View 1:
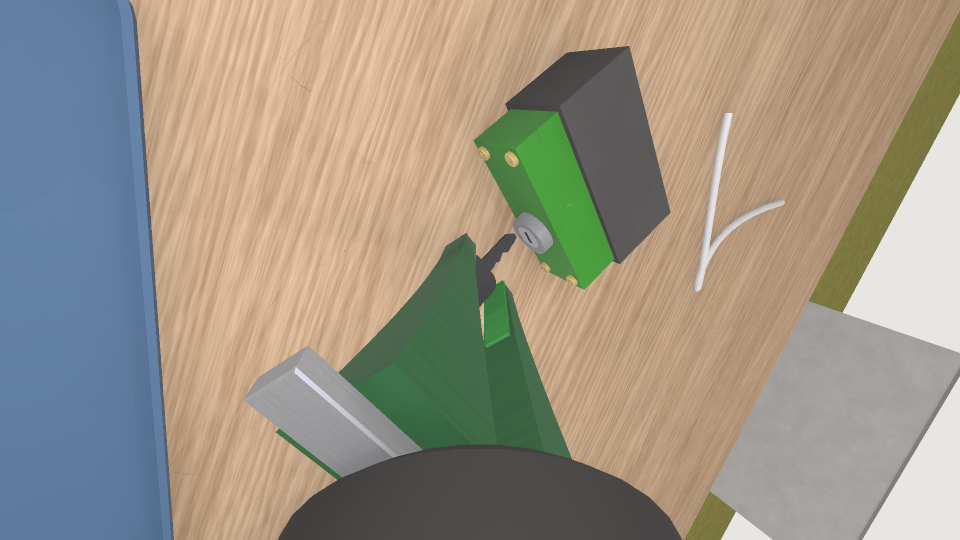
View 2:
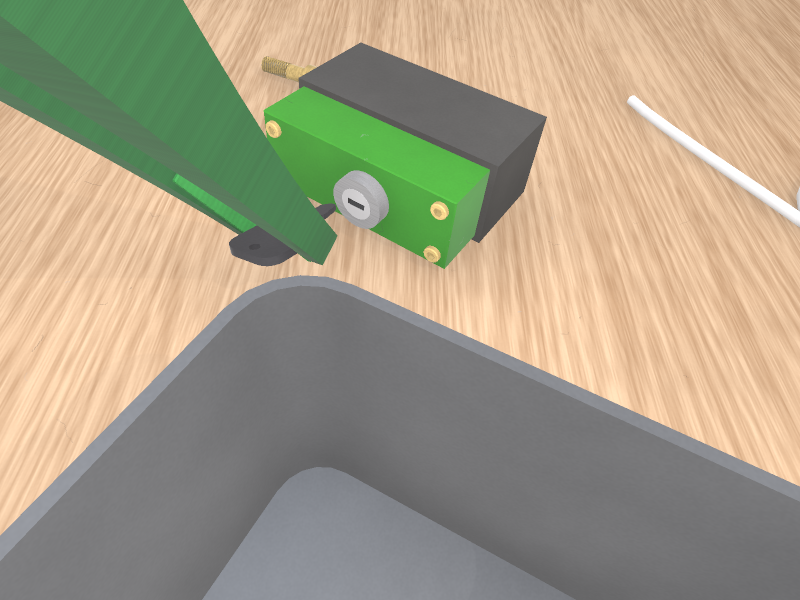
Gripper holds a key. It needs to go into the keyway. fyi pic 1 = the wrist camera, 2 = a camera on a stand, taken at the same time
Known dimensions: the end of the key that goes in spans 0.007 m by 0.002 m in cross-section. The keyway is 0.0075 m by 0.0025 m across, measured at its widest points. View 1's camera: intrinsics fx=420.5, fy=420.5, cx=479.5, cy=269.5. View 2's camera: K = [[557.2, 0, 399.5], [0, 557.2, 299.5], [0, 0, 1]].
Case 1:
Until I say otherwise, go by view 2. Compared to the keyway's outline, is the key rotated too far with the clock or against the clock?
against

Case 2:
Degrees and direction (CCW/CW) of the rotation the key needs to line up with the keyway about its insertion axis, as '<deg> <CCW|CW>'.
14 CW

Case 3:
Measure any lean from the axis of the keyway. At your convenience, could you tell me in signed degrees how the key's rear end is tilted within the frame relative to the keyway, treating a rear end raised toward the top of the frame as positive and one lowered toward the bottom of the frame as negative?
+7°

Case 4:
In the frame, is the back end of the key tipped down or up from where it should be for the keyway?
up

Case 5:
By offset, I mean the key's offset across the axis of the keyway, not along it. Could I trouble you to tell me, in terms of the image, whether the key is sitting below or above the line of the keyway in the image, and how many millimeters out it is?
Above, 4.6 mm

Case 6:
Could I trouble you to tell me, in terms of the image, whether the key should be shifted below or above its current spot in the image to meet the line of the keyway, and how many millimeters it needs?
Below, 4.6 mm

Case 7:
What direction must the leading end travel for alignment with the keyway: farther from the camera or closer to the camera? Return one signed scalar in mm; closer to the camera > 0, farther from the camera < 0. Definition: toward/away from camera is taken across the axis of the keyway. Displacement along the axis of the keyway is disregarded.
4.2

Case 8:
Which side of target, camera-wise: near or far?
Far.

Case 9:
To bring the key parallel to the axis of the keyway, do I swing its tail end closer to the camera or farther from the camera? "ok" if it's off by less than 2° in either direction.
Farther

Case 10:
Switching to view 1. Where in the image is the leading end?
(514, 235)

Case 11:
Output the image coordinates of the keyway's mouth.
(528, 237)

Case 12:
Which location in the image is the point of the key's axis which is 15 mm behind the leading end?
(494, 256)

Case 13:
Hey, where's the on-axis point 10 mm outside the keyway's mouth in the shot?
(513, 251)

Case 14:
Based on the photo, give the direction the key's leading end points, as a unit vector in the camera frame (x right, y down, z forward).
[0.64, -0.69, 0.34]

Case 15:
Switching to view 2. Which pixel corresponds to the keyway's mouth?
(356, 204)

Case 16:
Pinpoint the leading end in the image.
(333, 206)

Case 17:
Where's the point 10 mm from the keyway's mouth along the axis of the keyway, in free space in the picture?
(339, 218)

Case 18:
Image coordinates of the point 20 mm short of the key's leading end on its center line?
(296, 227)

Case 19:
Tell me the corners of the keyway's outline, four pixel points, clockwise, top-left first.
(348, 197), (364, 205), (364, 211), (347, 202)

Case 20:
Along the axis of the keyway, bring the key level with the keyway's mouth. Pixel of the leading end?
(342, 198)

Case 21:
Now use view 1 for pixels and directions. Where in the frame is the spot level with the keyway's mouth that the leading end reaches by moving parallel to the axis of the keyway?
(522, 227)

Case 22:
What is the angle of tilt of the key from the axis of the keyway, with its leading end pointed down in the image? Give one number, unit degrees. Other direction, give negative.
-4
